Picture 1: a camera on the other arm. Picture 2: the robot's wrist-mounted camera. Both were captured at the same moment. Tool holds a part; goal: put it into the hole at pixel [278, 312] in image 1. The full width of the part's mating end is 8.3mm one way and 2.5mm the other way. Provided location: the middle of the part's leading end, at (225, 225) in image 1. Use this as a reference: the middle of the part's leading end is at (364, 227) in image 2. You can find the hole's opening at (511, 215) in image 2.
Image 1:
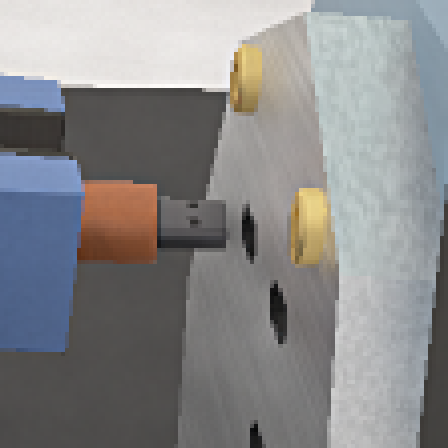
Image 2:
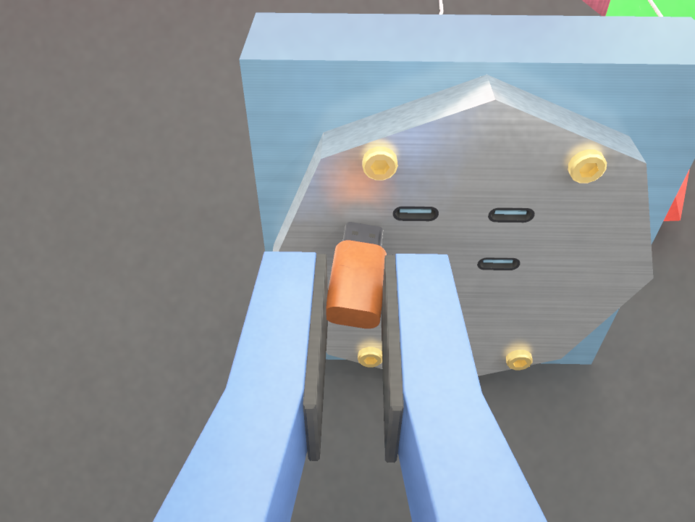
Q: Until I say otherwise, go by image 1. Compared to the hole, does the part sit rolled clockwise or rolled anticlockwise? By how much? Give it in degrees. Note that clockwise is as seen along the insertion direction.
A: Clockwise, 7°
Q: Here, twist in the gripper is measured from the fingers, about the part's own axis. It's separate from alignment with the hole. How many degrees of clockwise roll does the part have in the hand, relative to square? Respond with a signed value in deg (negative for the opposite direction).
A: 6
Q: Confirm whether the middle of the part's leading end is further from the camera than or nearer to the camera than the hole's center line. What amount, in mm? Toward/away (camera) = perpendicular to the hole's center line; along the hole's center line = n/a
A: Further, 30 mm
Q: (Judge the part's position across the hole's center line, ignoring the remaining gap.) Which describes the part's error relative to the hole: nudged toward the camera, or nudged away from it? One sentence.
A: It's nudged away from the camera.
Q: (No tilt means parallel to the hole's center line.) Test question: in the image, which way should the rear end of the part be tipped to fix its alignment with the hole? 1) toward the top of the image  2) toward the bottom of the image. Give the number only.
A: 1
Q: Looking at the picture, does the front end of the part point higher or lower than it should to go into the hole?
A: higher
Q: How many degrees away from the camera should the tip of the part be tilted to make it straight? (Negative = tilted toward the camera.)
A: 7°
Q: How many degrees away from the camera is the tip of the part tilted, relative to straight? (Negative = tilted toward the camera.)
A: -7°
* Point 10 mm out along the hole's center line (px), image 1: (171, 305)
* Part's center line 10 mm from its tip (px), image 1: (127, 222)
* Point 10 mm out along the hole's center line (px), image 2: (520, 247)
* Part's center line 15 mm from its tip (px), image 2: (357, 280)
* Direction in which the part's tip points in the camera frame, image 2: [0.12, -0.75, 0.65]
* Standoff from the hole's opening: 1 mm
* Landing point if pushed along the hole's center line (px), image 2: (364, 225)
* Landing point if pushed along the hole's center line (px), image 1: (230, 225)
